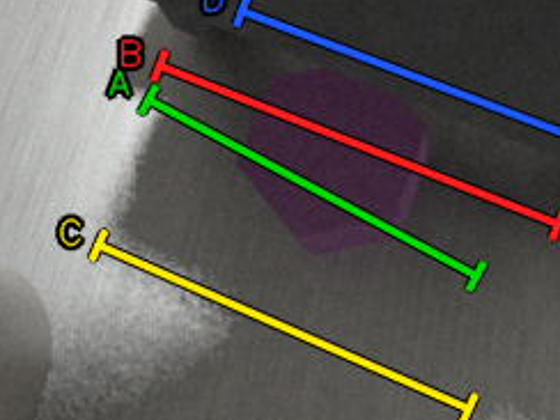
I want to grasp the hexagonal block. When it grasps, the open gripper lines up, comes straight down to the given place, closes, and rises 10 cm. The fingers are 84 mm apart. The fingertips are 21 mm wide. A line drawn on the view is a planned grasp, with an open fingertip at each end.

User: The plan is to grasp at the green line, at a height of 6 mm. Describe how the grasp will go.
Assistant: It's held firmly, and lifts cleanly.
